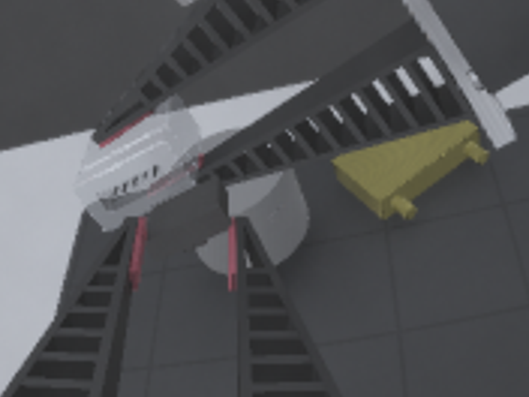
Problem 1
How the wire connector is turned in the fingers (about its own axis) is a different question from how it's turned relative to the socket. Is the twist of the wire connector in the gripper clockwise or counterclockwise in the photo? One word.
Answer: counterclockwise

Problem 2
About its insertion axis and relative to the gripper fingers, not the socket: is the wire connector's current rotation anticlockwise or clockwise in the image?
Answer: anticlockwise

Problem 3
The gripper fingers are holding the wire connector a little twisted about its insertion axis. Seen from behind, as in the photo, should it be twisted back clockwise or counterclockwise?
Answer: Clockwise

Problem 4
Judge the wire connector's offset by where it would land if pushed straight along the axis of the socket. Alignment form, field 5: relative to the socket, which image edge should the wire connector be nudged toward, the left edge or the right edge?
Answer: Left edge

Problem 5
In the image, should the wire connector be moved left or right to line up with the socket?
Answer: Left

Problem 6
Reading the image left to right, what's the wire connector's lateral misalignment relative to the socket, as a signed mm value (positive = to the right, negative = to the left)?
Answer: +13.5 mm

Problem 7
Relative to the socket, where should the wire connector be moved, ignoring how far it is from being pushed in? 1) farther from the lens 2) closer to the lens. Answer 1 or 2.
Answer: 1

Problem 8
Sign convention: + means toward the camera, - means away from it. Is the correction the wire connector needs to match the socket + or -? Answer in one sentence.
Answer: The correction is -.
